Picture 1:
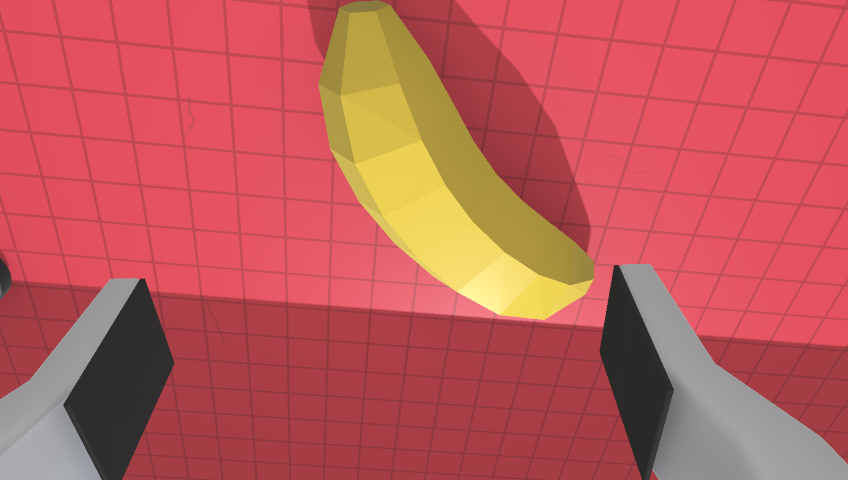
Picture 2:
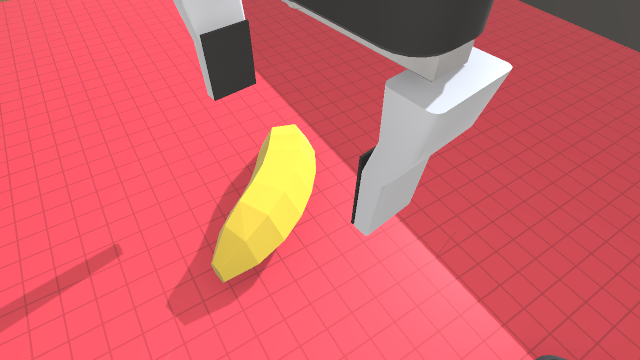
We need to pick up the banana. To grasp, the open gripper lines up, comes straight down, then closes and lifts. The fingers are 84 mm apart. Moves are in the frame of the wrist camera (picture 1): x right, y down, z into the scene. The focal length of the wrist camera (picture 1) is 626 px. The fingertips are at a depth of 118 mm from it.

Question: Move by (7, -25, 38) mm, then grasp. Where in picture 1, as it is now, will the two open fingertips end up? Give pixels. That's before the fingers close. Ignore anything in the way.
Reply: (251, 201) and (587, 191)

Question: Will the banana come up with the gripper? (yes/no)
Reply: yes

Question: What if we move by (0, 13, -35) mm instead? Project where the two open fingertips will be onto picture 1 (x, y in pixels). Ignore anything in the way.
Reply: (49, 453) and (684, 438)

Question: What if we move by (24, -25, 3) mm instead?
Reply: (292, 190) and (729, 177)
